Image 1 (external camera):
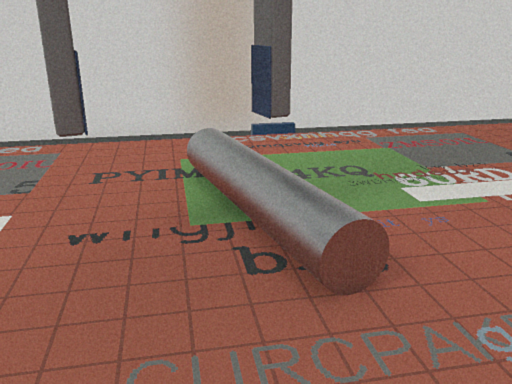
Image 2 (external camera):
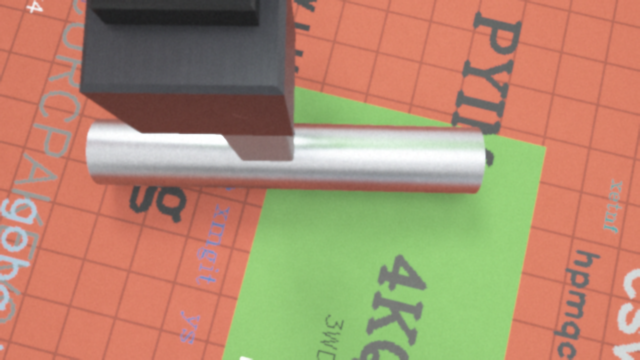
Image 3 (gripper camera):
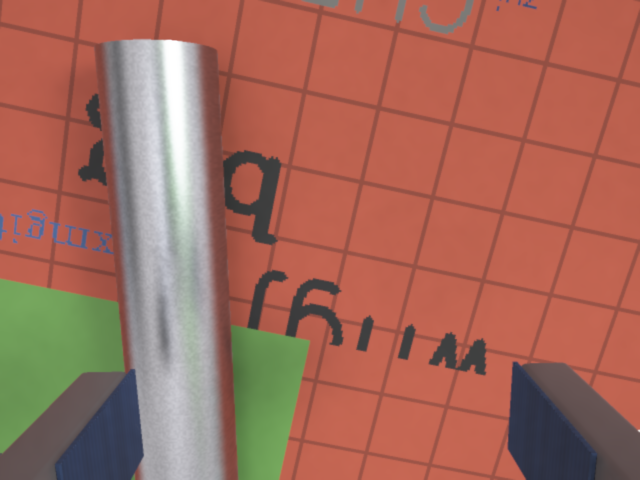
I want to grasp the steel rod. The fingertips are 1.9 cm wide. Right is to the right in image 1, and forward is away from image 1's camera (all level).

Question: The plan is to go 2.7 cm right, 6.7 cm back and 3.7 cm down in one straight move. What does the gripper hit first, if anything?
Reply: The steel rod
